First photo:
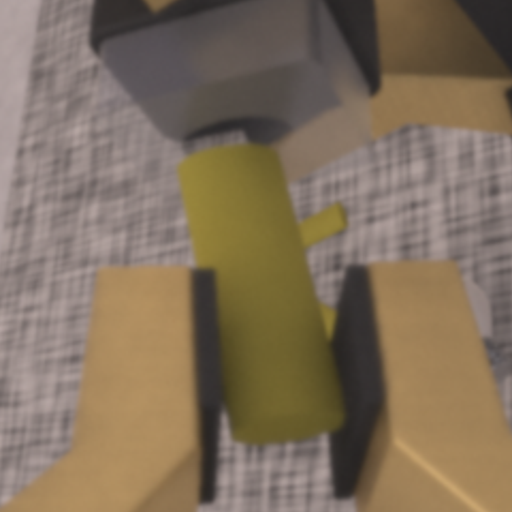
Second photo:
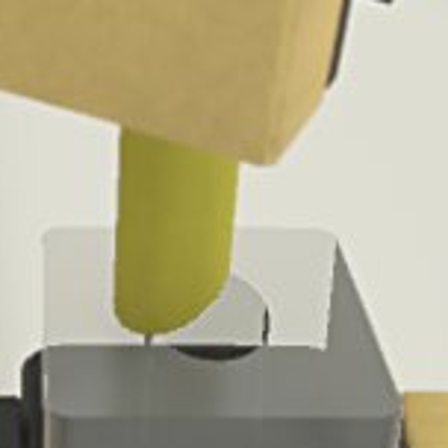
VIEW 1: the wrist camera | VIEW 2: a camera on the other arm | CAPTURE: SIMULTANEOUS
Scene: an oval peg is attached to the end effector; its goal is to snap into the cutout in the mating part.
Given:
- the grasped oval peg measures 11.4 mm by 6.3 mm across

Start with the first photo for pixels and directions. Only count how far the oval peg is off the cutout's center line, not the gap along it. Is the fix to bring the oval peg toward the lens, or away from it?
Toward the lens, 2.6 mm.
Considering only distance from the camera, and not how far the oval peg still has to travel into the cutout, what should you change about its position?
Move it closer to the camera
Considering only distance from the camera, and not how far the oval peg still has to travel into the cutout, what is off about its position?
It is too far from the camera
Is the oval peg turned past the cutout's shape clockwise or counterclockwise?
clockwise
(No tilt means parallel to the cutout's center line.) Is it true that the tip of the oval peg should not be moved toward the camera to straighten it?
No
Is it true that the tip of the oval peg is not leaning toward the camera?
Yes
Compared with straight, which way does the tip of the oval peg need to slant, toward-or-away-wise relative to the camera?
Toward the camera
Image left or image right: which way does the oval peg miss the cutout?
Image left
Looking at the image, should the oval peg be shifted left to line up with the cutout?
No
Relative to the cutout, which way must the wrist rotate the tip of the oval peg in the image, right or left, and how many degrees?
Right, 12 degrees
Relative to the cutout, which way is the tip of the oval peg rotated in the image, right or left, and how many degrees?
Left, 12 degrees
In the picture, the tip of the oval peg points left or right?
left
